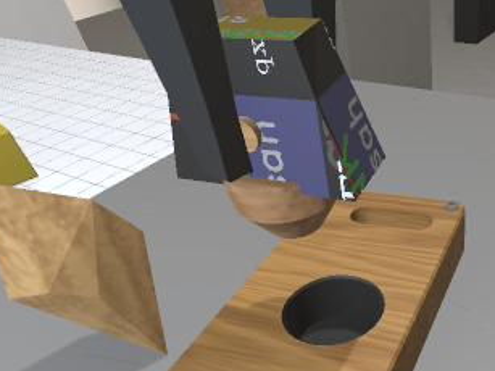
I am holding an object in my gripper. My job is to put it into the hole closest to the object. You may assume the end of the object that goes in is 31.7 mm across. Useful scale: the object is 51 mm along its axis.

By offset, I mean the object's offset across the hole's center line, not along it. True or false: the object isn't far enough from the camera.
False
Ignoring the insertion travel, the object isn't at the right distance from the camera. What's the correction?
Bring it closer to the camera.
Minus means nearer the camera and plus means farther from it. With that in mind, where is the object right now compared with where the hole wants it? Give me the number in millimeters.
+11.5 mm
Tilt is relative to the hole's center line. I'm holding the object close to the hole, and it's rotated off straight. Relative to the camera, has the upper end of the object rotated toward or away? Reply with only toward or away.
toward
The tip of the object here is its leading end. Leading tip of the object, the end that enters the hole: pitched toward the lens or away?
Away
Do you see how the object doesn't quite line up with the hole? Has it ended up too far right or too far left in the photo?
It's ended up too far left.
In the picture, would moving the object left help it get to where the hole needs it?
No
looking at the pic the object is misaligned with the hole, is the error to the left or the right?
to the left
